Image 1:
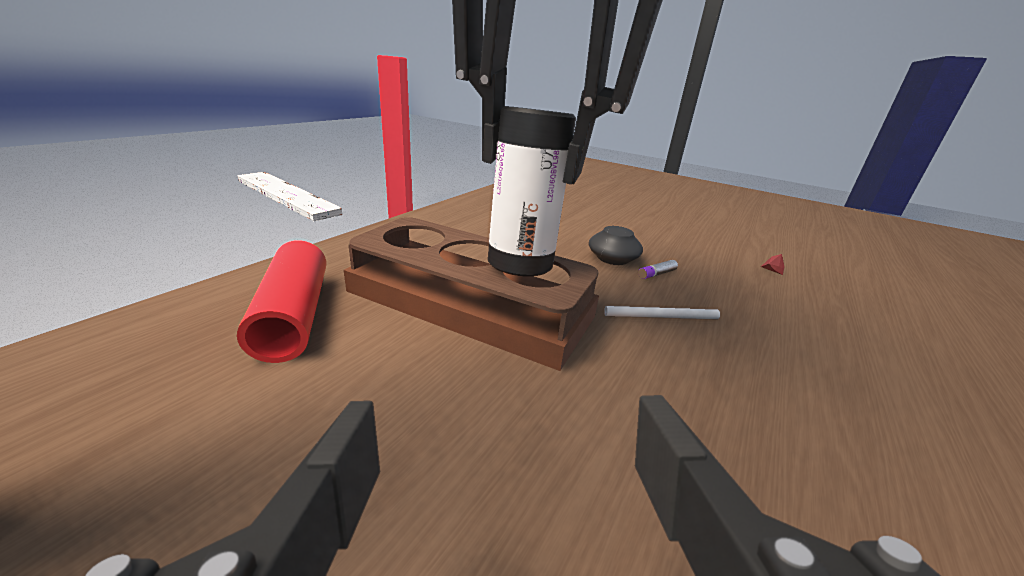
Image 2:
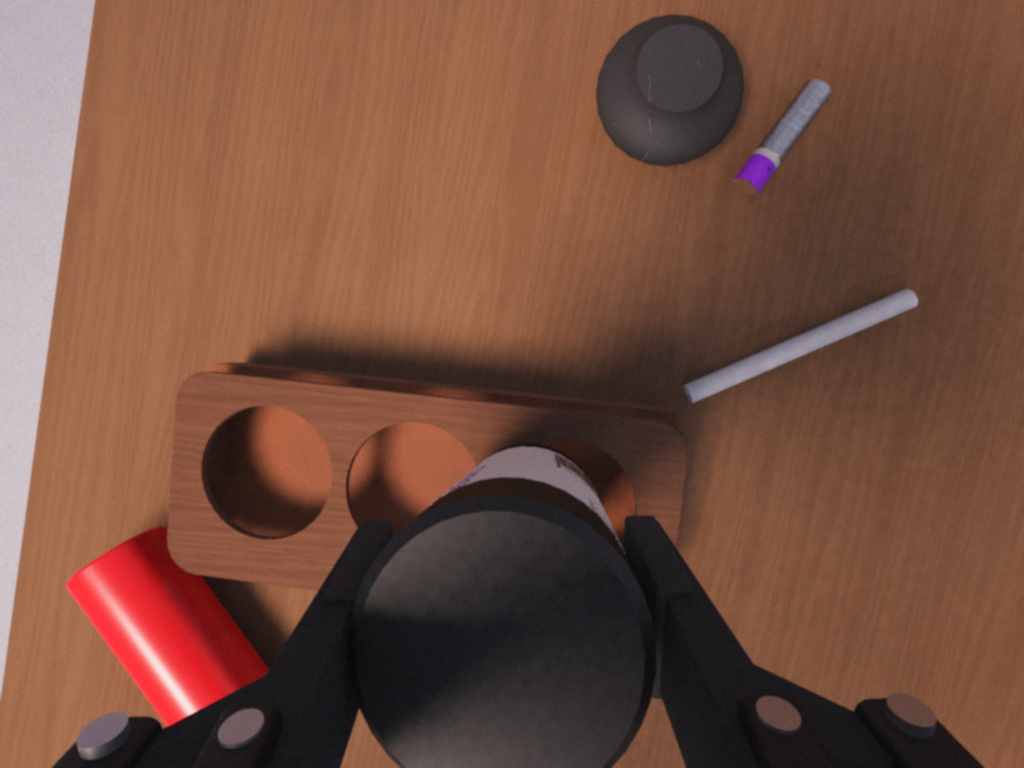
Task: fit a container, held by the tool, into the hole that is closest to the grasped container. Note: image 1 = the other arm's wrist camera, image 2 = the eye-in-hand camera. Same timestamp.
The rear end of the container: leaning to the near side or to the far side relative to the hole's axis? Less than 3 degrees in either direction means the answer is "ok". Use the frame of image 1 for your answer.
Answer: far side

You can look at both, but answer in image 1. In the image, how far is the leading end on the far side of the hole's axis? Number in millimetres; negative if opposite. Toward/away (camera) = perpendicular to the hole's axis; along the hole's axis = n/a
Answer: 3.0

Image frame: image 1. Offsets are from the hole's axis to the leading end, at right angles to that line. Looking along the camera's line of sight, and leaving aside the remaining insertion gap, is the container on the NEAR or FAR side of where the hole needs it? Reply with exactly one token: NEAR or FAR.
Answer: FAR

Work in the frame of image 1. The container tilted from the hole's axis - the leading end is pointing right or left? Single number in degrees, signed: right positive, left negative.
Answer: -1
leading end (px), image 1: (520, 264)
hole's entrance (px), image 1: (536, 271)
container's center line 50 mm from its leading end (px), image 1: (528, 192)
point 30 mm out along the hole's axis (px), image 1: (541, 230)
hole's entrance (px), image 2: (565, 509)
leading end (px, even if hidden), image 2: (529, 511)
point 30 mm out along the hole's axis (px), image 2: (568, 541)
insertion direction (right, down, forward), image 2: [0.07, -0.05, 1.00]
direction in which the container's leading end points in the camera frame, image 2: [0.07, 0.04, 1.00]
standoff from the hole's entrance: 2.1 mm
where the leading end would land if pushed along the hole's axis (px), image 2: (529, 509)
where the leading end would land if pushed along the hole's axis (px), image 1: (519, 267)
